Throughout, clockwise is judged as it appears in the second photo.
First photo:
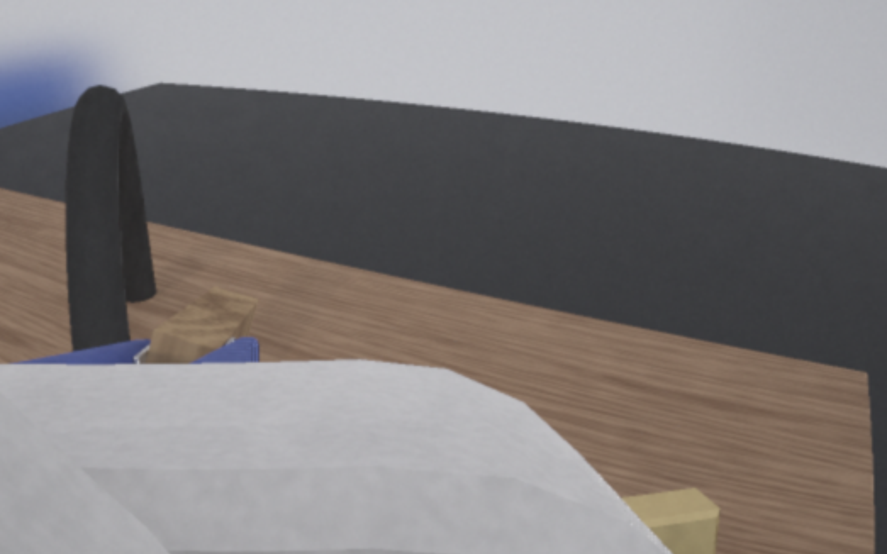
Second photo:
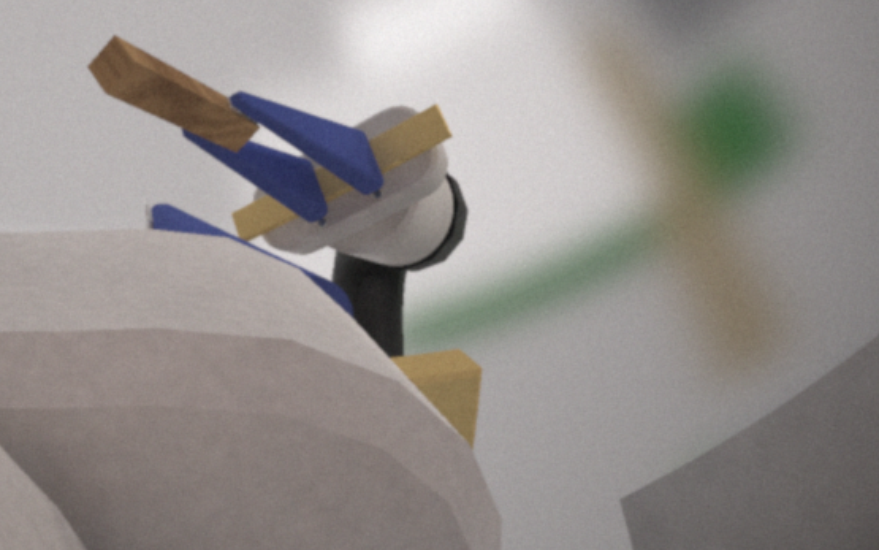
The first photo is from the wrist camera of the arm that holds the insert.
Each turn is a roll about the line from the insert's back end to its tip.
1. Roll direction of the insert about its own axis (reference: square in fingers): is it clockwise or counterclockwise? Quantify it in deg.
Counterclockwise, 18.6 deg
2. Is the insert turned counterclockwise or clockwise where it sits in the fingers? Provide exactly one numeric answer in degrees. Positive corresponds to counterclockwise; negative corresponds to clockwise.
18.6
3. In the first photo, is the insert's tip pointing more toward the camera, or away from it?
Away
